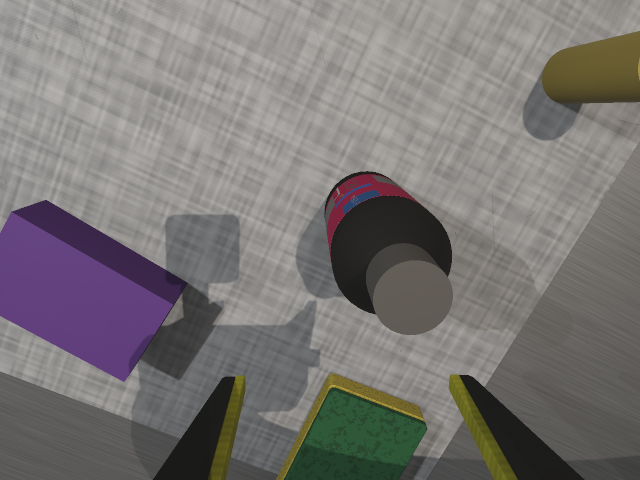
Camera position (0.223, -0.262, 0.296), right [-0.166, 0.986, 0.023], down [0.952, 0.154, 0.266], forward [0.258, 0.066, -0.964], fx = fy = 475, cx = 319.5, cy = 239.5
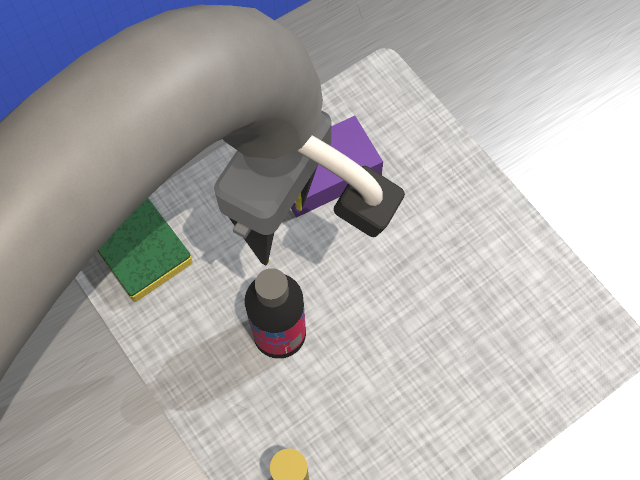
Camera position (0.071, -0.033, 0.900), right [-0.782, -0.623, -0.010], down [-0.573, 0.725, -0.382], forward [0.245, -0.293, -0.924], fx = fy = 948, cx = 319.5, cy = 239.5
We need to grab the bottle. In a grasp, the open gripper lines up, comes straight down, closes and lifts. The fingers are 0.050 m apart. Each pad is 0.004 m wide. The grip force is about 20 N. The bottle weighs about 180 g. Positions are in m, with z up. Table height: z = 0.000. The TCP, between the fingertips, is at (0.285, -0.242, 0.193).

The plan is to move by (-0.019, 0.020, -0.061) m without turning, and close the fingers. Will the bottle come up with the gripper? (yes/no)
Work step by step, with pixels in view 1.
Open fingertips: (329, 249) and (466, 249)
Their height above the table: 0.132 m
Way in: clear.
The fingers overlap it by 0.011 m from their tips.
They only catch its edge, so the first finger pushes it aside.
Answer: no

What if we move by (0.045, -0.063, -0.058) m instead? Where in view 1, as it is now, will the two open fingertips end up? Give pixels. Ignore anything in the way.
(84, 379) and (217, 378)

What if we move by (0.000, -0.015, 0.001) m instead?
(184, 376) and (391, 375)
